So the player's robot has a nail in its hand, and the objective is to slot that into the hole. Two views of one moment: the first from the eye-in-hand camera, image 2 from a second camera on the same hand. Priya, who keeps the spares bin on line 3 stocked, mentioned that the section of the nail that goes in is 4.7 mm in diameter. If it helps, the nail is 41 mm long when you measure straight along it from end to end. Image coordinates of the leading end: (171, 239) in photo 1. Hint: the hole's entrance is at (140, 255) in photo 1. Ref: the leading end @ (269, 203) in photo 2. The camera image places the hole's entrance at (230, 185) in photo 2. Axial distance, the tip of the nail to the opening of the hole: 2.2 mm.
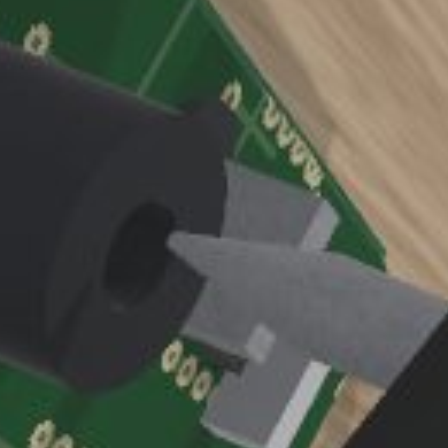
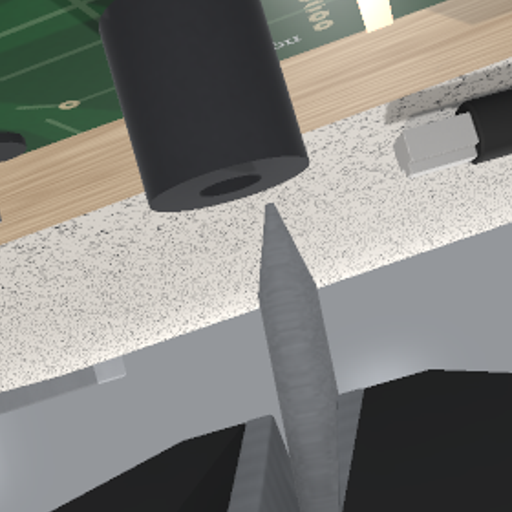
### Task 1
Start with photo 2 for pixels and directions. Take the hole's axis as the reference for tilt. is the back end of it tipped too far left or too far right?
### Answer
left
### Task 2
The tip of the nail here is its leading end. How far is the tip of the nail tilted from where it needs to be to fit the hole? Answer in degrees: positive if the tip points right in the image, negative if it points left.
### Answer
+5°
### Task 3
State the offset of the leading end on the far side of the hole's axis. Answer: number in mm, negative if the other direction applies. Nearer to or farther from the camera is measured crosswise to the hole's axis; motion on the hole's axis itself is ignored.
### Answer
0.1
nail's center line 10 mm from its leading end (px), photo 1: (383, 331)
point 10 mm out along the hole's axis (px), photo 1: (343, 336)
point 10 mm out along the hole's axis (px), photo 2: (266, 306)
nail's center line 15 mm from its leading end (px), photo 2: (307, 390)
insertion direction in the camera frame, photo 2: [-0.29, -0.95, 0.09]
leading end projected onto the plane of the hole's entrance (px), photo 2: (261, 177)
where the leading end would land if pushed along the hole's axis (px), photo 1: (125, 220)
